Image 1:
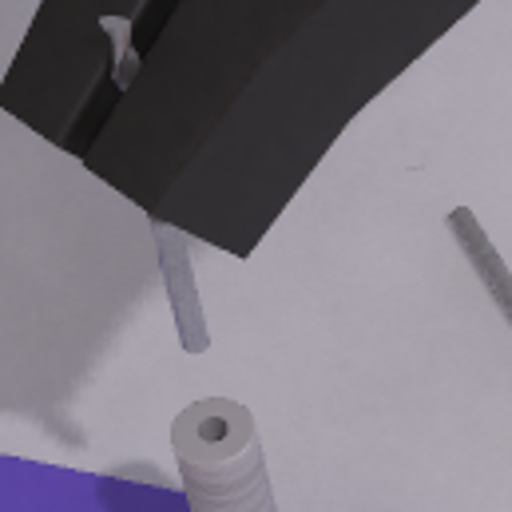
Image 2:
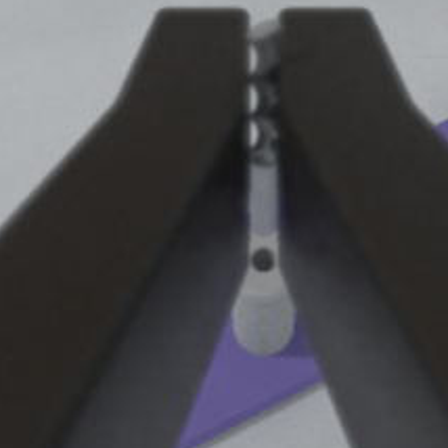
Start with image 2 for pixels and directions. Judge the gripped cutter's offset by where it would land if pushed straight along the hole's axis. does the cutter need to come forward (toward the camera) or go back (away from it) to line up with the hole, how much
back, 1 mm
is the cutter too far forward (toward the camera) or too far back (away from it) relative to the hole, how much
too far forward, 1 mm
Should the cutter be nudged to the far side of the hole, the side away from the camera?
Yes
